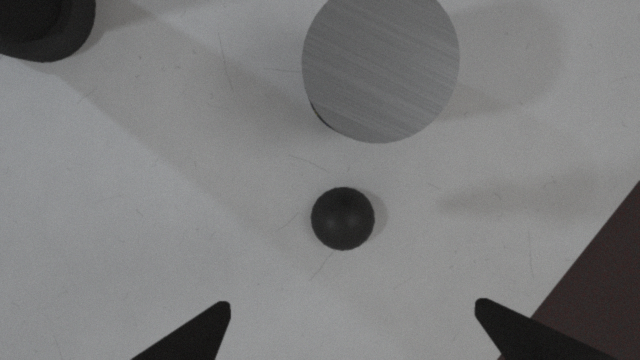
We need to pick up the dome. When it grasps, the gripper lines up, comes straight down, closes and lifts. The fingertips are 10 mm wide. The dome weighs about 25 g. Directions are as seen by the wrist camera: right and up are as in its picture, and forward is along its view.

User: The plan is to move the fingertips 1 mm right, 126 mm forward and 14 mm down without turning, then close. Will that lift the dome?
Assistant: No
